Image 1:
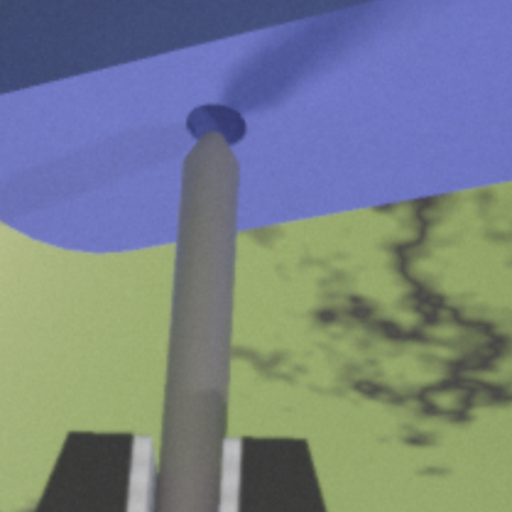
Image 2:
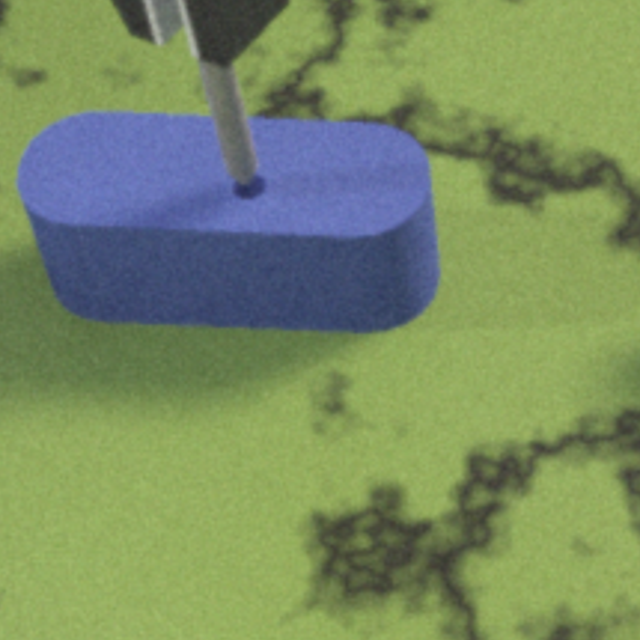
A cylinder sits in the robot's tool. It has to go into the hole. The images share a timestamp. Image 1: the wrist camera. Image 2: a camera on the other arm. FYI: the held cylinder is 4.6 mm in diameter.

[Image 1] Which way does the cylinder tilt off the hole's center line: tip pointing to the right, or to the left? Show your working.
Tip at [212, 138]
30 mm back along its center line: [190, 484]
If it were straight, that would be at [150, 471]
The difference has a component of 42.5 px to the right
At about 14.72 px/mm, that's 42.5 / 14.72 = 2.9 mm
Its rear end leans asin(2.9 / 30) = 6° that way, so its tip points to the left
Answer: Left

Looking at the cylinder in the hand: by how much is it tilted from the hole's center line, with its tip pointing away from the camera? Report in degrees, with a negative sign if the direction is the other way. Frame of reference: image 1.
-2
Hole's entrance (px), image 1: [216, 126]
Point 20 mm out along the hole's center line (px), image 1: [178, 330]
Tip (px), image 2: [245, 180]
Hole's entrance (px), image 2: [248, 185]
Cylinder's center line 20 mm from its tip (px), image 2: [219, 75]
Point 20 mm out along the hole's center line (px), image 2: [228, 91]
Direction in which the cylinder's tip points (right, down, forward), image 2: [0.00, 0.70, 0.71]
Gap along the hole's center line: 1.8 mm
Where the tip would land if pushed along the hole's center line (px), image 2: [247, 188]
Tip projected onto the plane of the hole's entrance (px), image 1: [216, 121]
